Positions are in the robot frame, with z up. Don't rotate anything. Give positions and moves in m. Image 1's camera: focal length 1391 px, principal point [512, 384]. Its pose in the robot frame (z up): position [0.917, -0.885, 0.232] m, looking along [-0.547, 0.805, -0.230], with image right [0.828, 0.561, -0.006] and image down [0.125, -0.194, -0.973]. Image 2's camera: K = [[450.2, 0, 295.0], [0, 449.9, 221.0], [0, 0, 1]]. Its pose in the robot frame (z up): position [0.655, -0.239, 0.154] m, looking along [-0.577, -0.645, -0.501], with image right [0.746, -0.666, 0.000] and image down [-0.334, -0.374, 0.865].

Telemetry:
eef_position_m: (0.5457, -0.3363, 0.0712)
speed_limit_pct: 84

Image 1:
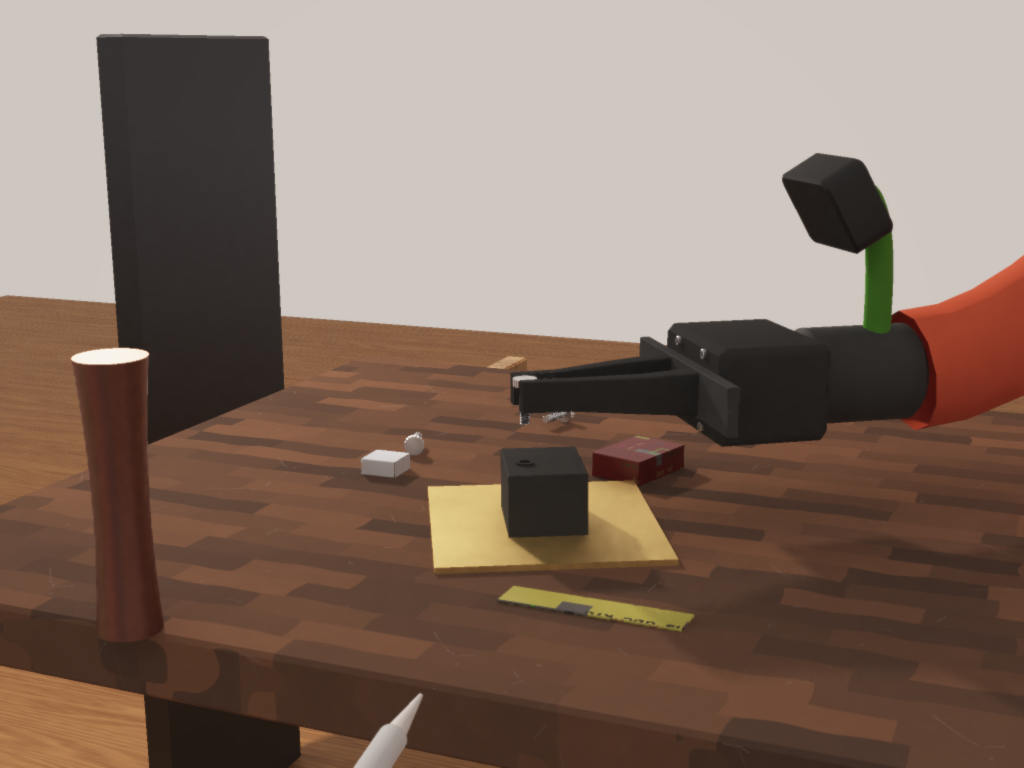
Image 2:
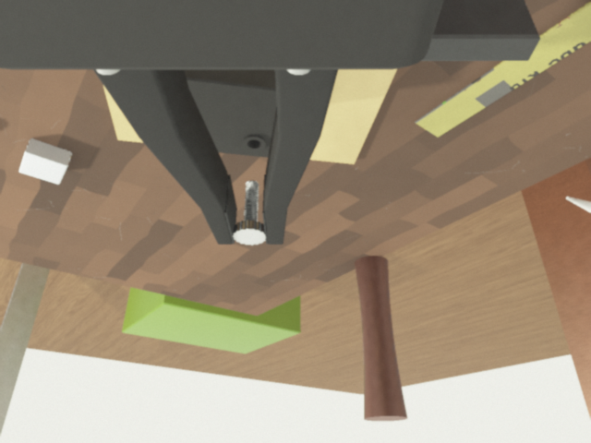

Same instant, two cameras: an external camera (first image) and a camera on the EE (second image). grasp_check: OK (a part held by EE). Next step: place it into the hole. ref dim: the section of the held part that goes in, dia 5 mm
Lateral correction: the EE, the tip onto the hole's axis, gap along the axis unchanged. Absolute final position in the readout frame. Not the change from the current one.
(0.5455, -0.3362, 0.0712)
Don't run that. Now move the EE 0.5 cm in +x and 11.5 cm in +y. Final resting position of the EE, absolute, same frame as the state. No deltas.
(0.5507, -0.2213, 0.0712)
